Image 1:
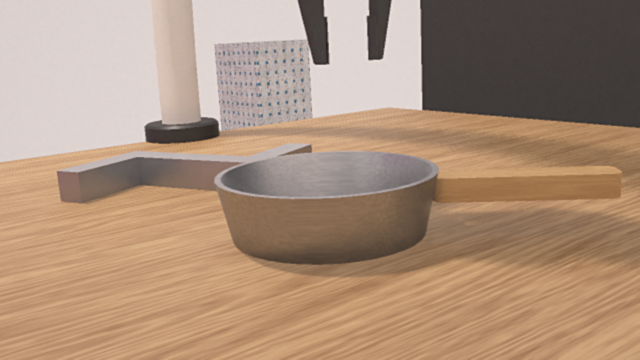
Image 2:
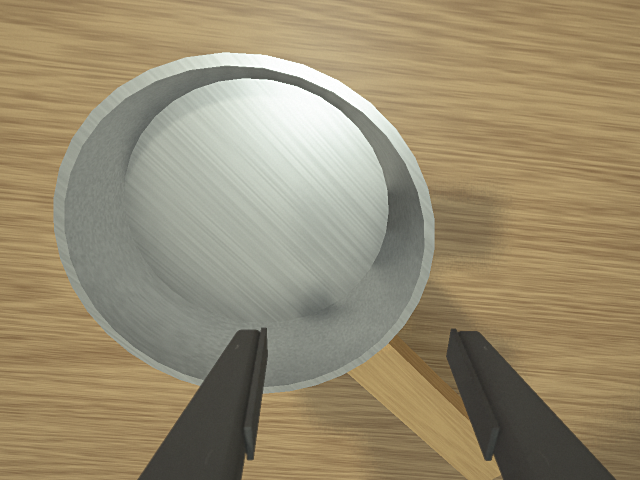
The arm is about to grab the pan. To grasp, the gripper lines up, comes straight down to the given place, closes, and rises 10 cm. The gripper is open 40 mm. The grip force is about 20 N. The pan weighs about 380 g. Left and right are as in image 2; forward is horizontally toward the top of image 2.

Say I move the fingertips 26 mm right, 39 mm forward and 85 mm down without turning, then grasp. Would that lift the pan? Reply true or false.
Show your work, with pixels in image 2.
Open fingertips: (360, 95) and (474, 97)
Their height above the table: 13 mm
Way in: a finger hits the pan at (366, 107).
Answer: false

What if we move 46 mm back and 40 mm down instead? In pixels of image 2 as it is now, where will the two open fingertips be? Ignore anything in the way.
(285, 373) and (401, 374)

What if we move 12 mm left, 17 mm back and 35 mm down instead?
(240, 312) and (371, 313)

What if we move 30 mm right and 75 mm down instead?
(369, 209) and (479, 210)
